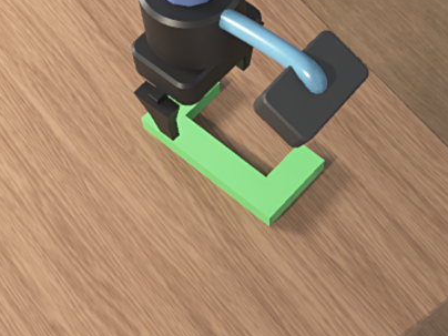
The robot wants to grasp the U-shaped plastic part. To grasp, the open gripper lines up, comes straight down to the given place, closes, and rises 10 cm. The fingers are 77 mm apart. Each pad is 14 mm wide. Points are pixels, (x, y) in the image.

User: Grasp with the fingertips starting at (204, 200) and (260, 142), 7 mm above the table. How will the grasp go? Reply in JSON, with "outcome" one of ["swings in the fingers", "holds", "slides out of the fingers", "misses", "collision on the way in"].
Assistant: {"outcome": "holds"}
